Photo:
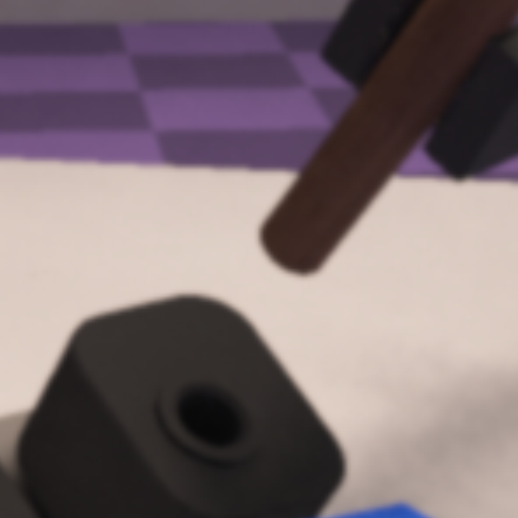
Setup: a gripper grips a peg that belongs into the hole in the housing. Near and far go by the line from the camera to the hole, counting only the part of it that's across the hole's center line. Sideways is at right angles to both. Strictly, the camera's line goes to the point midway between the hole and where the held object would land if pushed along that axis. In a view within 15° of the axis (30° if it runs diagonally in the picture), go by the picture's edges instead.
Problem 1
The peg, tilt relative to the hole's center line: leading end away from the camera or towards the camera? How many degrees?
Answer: 2° away
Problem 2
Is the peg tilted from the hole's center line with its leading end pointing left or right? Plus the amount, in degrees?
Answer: 5° left
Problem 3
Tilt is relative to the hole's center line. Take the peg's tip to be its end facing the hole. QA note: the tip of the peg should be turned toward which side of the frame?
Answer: Right
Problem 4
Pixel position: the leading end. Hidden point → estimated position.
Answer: x=289, y=248
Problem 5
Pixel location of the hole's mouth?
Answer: x=212, y=415
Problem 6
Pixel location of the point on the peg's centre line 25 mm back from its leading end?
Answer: x=371, y=141
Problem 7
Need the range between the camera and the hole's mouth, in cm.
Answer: 42.0 cm
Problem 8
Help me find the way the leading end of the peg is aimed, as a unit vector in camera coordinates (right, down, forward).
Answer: [-0.41, 0.50, 0.76]
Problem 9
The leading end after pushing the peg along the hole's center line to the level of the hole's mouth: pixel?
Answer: x=197, y=403
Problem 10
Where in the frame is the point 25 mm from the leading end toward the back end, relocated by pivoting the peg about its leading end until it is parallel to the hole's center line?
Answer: x=360, y=130
